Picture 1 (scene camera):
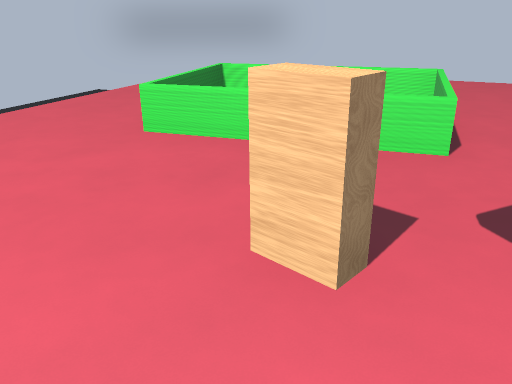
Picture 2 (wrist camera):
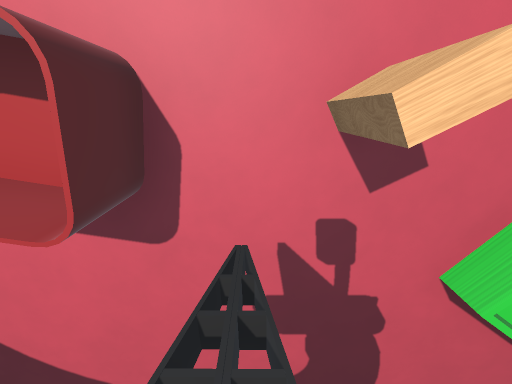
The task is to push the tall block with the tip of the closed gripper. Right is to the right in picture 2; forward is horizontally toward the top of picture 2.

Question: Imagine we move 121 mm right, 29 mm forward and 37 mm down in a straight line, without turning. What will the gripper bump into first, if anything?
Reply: Nothing
